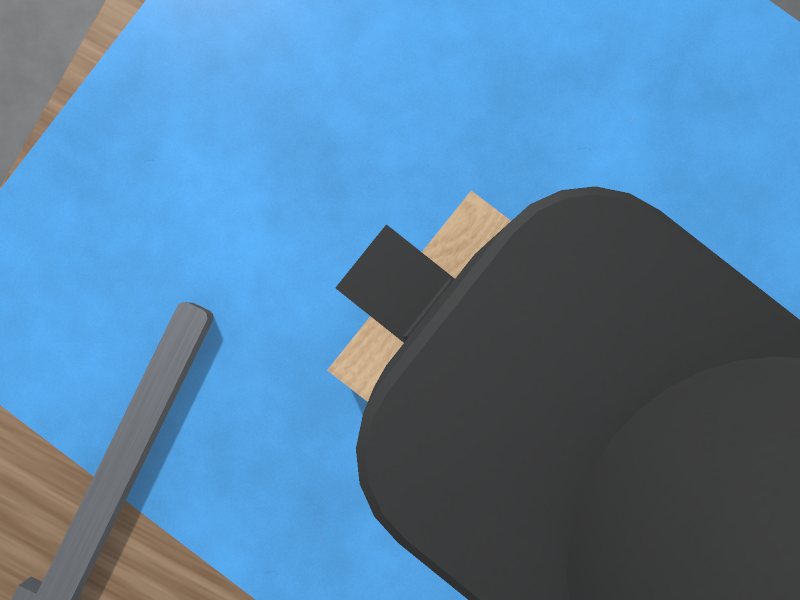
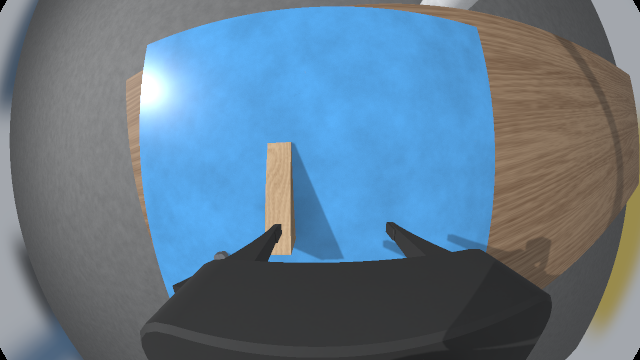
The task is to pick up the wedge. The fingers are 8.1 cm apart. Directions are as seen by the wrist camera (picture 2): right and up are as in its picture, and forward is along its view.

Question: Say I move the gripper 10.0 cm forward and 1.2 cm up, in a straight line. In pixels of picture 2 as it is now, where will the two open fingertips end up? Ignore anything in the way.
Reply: (295, 201) and (362, 200)

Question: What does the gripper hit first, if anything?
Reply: The wedge
